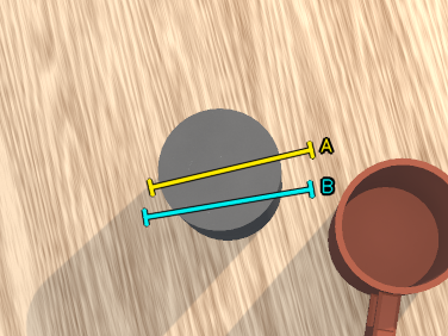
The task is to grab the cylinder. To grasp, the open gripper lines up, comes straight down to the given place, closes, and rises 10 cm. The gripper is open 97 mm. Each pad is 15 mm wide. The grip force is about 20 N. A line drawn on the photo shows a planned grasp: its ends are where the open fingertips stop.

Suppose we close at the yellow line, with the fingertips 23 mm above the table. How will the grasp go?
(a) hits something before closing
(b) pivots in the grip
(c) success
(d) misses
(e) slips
c
